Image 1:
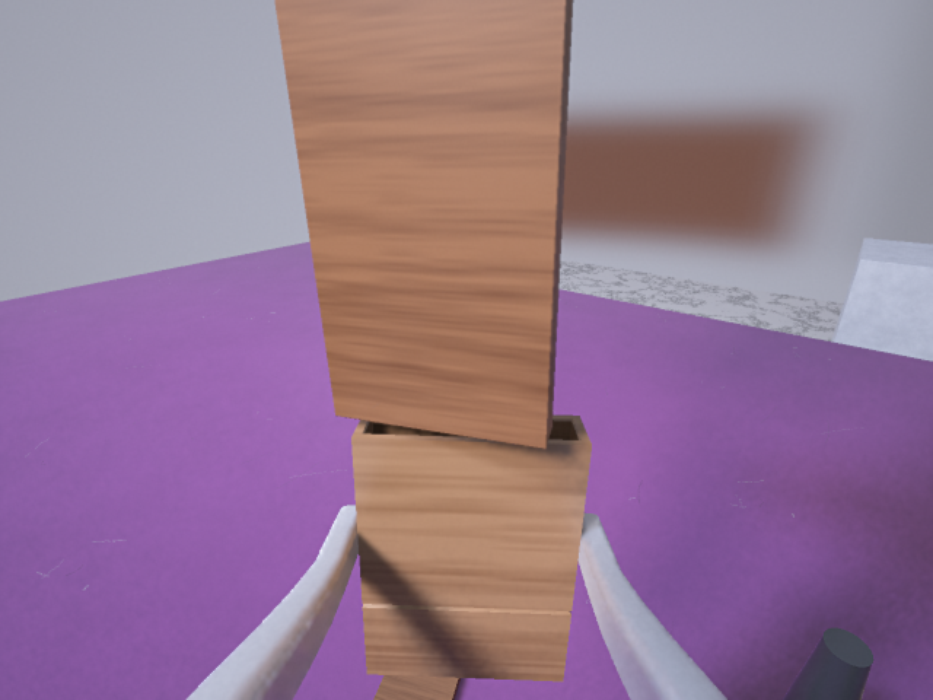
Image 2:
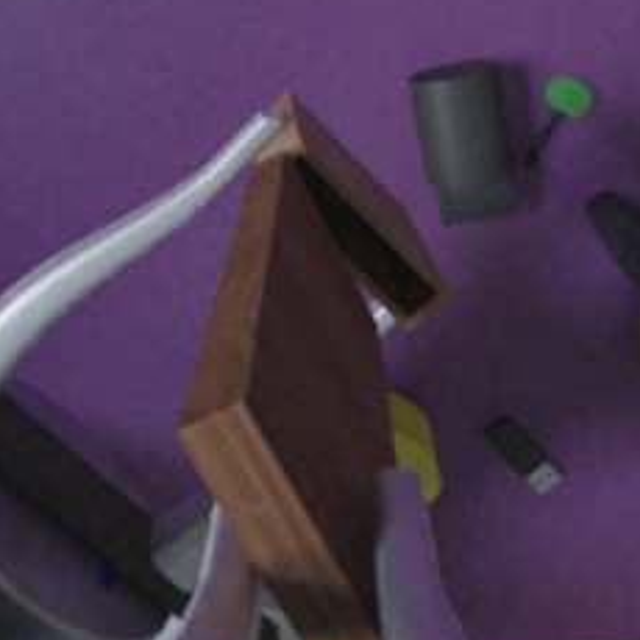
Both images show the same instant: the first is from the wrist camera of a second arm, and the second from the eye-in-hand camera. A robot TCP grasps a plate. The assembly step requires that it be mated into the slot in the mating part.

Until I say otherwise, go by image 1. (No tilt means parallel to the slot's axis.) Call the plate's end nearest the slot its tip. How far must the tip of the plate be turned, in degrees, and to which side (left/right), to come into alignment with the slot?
3 degrees, left

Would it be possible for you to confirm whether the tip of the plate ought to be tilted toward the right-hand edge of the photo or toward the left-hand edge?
It ought to be tilted toward the left-hand edge.

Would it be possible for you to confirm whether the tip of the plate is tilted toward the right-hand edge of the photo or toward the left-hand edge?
It is tilted toward the right-hand edge.

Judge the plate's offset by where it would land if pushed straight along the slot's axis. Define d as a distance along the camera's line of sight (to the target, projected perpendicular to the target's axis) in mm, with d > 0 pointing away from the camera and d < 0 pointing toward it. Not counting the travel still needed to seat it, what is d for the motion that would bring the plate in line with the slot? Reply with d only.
5.2

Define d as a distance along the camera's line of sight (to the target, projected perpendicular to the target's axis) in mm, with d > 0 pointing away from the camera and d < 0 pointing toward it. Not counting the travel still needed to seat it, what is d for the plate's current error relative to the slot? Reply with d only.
-5.2

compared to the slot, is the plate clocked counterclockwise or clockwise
clockwise

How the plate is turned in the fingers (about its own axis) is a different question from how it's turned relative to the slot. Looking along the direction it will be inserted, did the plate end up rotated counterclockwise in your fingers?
Yes

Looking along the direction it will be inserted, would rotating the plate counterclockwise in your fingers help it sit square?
No

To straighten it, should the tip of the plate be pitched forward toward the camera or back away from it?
The tip should be pitched forward toward the camera.

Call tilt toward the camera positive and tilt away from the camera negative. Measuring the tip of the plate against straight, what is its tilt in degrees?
-3°

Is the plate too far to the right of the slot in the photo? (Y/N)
N

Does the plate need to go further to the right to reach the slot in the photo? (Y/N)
Y
